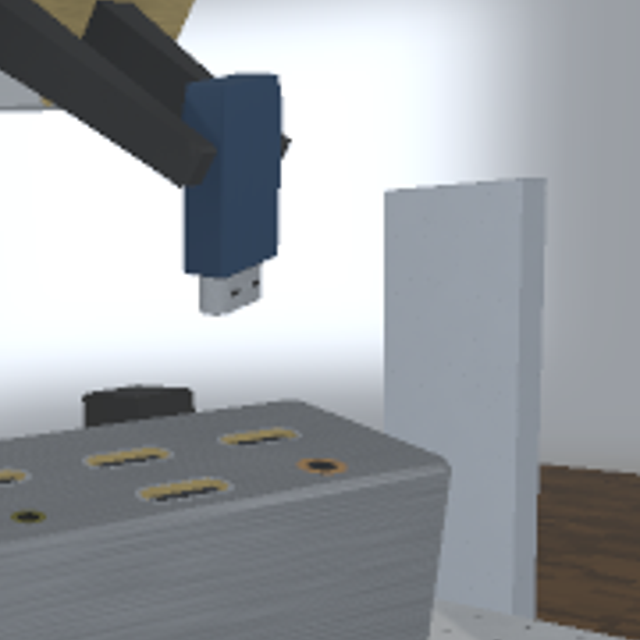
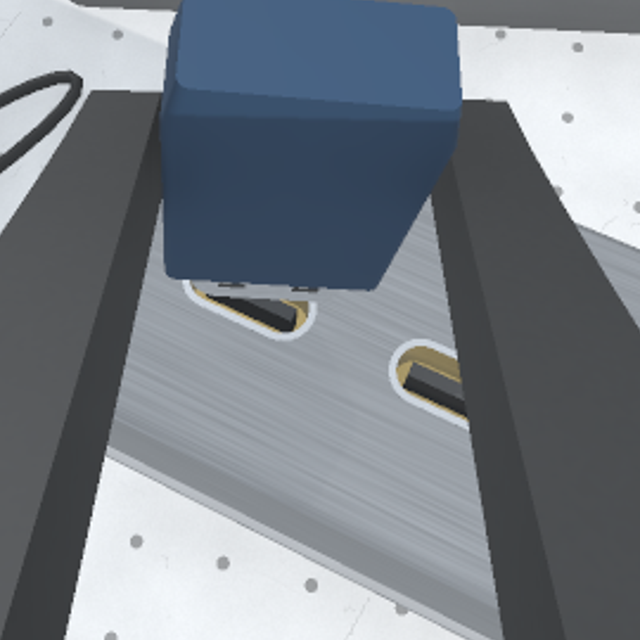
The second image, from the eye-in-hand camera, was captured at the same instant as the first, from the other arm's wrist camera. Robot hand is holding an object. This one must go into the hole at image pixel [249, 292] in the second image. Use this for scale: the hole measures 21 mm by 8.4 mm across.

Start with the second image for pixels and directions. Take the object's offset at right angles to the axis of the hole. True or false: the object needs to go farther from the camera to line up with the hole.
True
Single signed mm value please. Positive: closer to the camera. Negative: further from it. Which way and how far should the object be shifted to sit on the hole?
-8.4
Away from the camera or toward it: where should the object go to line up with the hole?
Away from it
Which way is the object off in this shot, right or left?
It's off to the right.
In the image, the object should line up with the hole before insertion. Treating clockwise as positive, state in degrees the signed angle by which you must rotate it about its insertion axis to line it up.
+24°
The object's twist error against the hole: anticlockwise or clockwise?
The twist error is anticlockwise.
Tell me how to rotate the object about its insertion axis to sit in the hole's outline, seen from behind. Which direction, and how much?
Clockwise, 24 degrees
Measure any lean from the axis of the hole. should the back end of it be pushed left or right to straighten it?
left
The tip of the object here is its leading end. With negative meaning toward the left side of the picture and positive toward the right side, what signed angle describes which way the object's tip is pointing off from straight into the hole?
-6°
